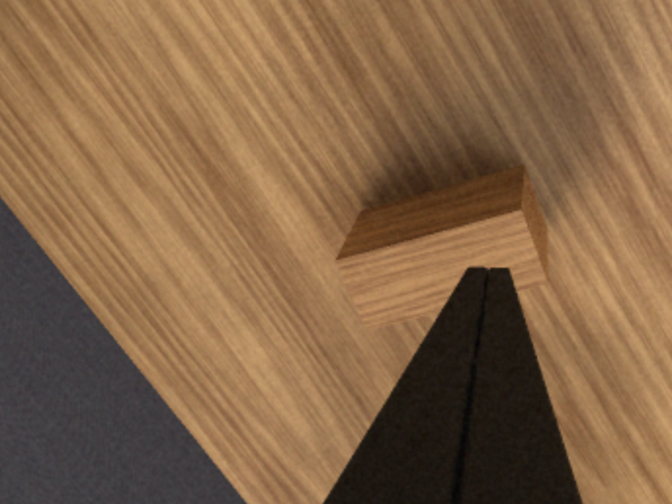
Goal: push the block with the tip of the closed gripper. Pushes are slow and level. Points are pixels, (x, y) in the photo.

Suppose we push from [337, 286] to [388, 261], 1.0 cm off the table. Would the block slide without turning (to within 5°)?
Yes.
